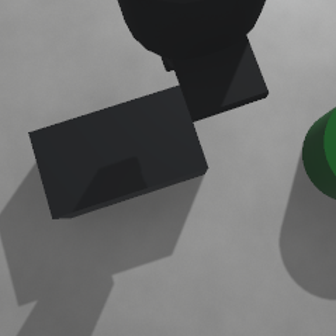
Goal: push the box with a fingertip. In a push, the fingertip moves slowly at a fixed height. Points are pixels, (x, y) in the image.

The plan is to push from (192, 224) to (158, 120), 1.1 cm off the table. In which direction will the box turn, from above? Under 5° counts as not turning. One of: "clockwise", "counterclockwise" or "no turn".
counterclockwise
